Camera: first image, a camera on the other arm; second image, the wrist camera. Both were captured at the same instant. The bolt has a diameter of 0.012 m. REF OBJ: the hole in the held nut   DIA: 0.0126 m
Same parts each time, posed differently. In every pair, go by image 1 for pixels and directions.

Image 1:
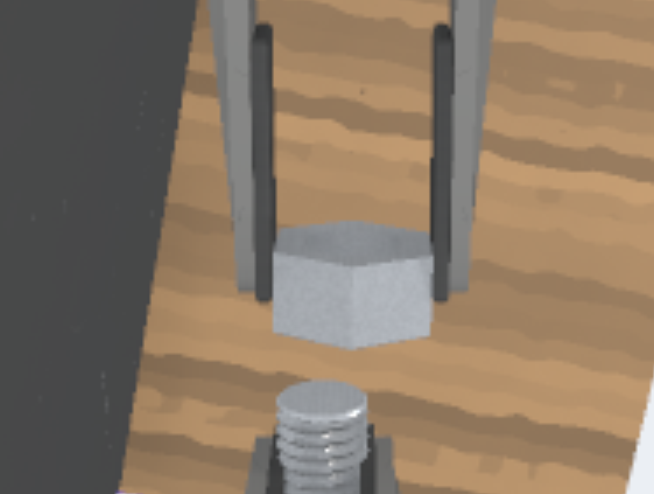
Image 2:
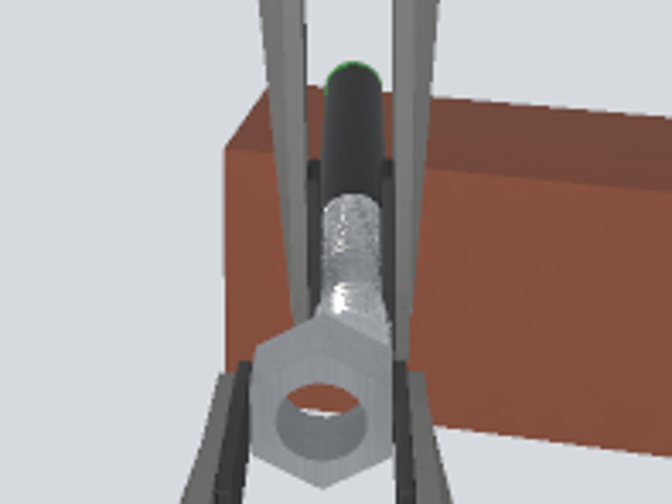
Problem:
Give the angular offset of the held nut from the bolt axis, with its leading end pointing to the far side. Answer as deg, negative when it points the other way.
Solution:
-3
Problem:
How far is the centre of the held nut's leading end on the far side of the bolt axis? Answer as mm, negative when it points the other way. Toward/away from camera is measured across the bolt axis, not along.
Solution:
-0.7
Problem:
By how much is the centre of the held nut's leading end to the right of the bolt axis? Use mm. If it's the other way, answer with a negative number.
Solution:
3.8
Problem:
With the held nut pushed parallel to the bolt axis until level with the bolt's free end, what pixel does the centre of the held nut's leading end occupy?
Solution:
(351, 399)
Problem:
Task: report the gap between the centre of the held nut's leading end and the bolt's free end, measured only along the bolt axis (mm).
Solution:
10.6

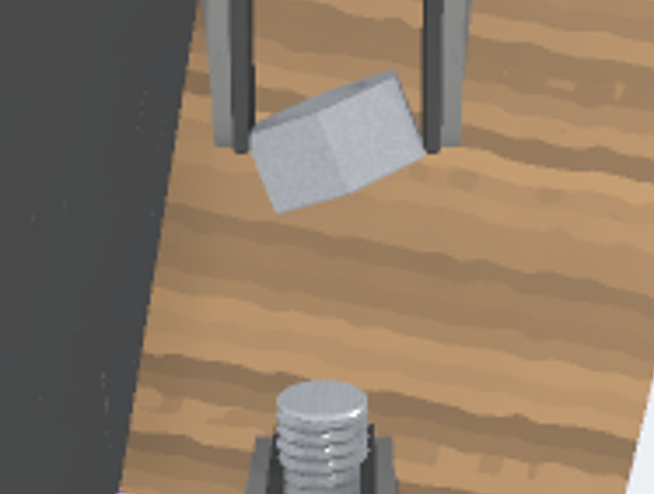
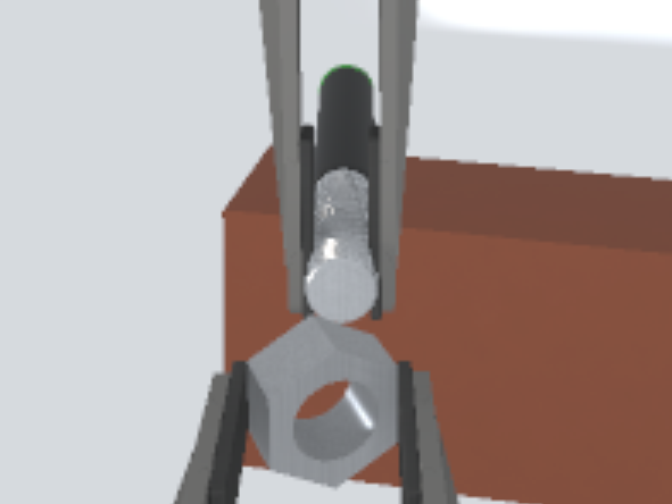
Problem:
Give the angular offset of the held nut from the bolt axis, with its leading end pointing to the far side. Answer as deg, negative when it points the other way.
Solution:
-6
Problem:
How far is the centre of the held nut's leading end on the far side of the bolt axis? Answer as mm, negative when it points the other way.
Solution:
0.6
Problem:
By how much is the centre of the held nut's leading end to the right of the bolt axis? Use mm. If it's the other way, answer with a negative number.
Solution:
3.9
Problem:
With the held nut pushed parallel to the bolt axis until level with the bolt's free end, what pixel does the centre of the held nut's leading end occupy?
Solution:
(352, 395)
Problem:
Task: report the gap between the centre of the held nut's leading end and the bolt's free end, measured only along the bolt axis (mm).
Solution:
28.8

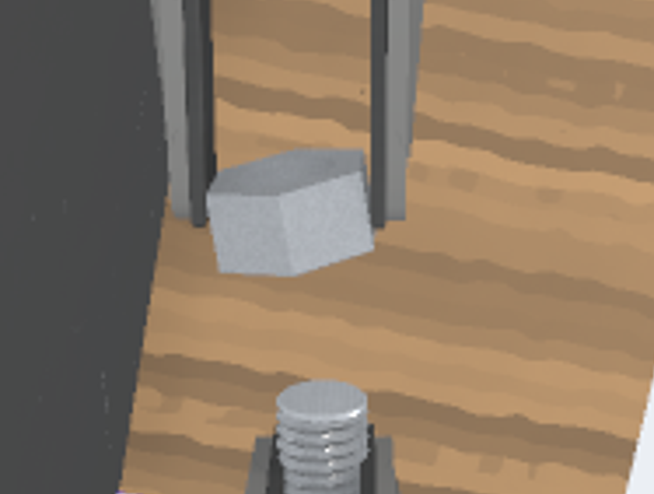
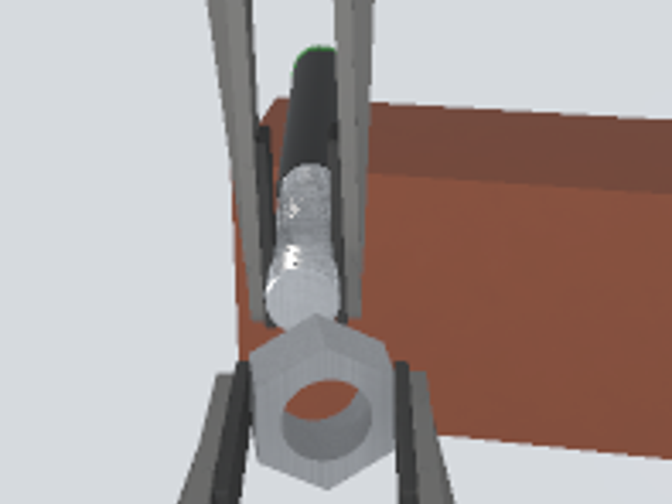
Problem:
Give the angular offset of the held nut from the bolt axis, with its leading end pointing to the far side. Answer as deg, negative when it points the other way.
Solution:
-1
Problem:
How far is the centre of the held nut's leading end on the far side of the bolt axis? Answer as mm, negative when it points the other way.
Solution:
3.0
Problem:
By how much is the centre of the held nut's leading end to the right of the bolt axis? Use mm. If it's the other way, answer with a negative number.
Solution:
-2.6
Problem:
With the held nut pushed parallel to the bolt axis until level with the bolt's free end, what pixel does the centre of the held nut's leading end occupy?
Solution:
(302, 387)
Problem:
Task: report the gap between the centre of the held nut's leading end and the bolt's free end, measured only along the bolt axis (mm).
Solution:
18.9
